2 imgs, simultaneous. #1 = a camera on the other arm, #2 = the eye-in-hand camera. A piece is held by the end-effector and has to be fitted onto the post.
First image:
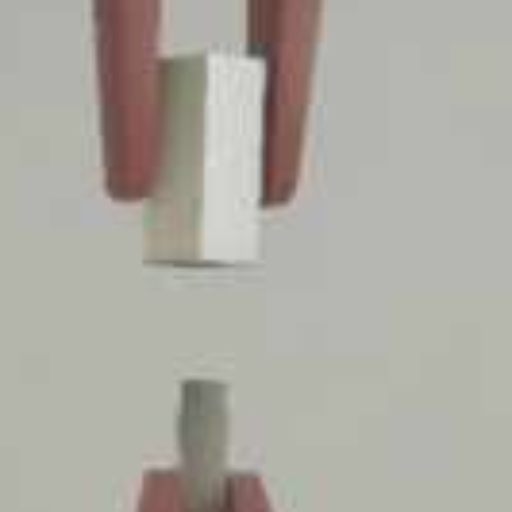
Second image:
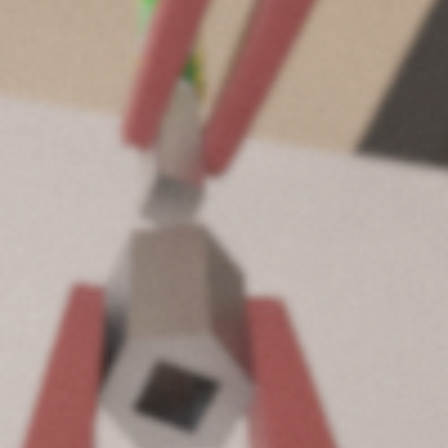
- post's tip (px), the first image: [204, 379]
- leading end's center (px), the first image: [198, 265]
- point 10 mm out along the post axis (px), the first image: [207, 295]
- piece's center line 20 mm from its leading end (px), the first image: [203, 97]
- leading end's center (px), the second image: [174, 278]
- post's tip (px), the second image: [172, 204]
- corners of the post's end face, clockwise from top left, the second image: [157, 171], [208, 191], [186, 236], [135, 217]
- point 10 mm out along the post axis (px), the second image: [172, 243]
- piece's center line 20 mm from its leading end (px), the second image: [175, 377]
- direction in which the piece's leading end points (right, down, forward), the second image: [0.12, -0.47, 0.87]
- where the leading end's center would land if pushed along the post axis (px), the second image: [172, 222]
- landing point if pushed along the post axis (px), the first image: [194, 378]

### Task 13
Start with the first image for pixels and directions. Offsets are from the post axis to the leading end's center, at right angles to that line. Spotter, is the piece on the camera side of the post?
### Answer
No

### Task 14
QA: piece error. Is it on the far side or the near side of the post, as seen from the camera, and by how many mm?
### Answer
Far side, 2.1 mm

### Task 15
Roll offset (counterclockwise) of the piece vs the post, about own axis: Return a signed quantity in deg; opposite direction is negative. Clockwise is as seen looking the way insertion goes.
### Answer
0

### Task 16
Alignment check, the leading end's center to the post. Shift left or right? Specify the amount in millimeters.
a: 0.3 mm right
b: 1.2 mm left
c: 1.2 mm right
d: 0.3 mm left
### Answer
c

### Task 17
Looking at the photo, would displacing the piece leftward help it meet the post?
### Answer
No

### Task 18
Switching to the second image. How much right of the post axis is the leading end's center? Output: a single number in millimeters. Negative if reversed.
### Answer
0.1
